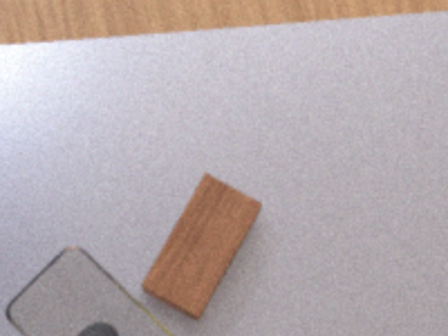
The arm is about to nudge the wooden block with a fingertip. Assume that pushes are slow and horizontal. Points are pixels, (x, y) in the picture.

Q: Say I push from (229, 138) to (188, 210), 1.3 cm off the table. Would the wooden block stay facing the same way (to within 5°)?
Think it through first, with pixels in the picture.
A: In the picture, it goes mostly down.
The center of mass is at (201, 247).
The push's line passes left of the center of mass.
Pushing down, left of the center of mass, turns it counterclockwise.
Answer: No.
